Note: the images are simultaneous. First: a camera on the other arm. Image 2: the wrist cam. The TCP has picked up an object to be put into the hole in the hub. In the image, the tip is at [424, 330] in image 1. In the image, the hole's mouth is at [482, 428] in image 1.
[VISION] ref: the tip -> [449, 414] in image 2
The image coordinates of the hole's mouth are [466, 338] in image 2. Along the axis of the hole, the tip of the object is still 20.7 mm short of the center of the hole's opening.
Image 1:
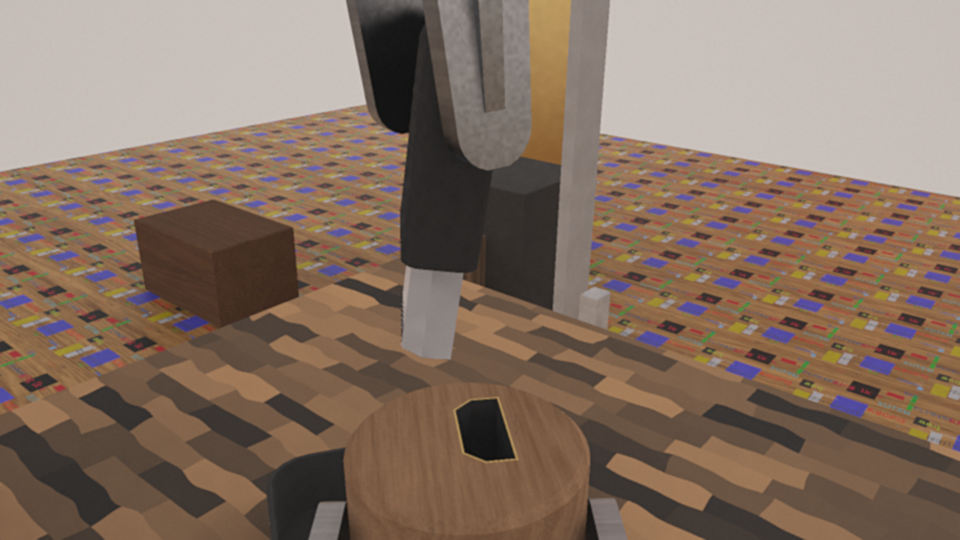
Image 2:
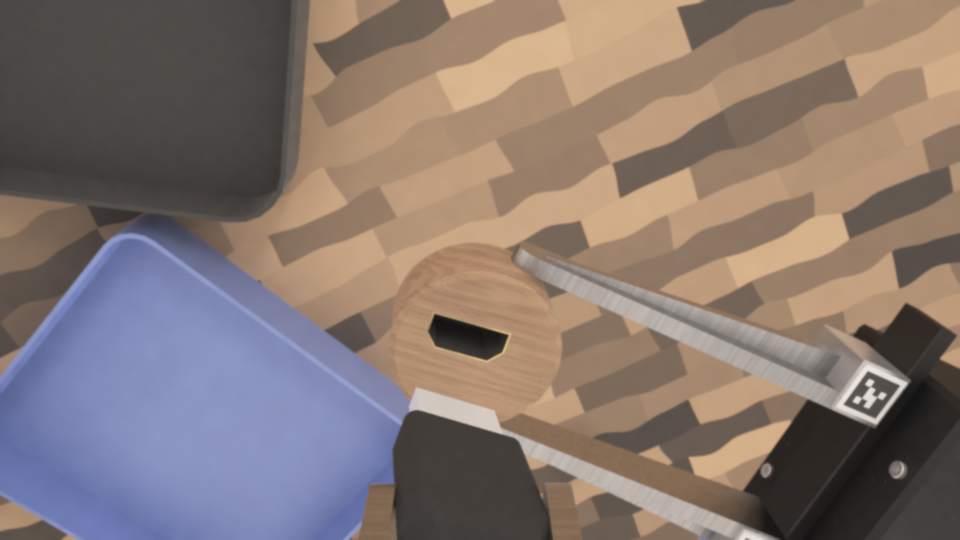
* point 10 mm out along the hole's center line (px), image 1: [482, 382]
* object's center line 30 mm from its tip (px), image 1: [445, 169]
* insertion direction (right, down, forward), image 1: [0.00, 0.92, 0.39]
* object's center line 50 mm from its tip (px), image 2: [476, 536]
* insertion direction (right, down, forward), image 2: [-0.06, -0.36, 0.93]
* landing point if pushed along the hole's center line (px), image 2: [448, 371]
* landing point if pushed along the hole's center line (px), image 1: [427, 428]
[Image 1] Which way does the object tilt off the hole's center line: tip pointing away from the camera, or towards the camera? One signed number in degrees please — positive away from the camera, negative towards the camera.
+1
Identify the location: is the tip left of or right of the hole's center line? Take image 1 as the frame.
left
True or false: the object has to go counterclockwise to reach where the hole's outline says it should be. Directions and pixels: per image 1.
True.
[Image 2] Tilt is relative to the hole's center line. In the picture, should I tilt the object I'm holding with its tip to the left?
No
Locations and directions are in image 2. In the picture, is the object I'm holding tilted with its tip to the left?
Yes
